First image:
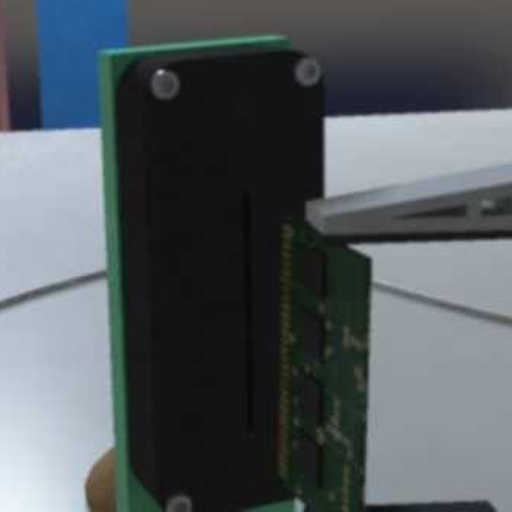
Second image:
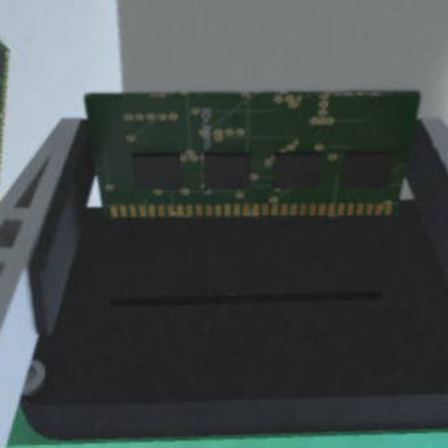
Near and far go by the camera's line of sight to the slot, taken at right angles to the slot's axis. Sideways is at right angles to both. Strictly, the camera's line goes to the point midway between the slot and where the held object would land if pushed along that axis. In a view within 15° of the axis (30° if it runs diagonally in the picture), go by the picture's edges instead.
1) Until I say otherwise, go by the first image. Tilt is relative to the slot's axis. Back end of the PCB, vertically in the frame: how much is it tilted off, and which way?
2°, down
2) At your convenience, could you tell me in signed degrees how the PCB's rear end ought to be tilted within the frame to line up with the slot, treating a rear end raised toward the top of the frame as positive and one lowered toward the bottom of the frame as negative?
+2°
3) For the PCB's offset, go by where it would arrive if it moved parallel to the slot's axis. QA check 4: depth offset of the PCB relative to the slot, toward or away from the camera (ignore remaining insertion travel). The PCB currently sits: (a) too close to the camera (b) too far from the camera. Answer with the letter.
a
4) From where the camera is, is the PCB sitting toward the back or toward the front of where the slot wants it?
front
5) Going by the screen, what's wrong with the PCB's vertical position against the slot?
It's low
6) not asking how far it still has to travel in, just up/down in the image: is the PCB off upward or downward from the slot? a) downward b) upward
a
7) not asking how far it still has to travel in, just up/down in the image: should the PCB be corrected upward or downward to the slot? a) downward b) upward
b
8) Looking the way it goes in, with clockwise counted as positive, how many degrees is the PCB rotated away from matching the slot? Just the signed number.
+2
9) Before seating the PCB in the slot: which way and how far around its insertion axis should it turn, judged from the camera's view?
counterclockwise 2°
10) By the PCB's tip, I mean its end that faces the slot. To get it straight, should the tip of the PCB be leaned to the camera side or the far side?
Lean it 2° to the camera side.
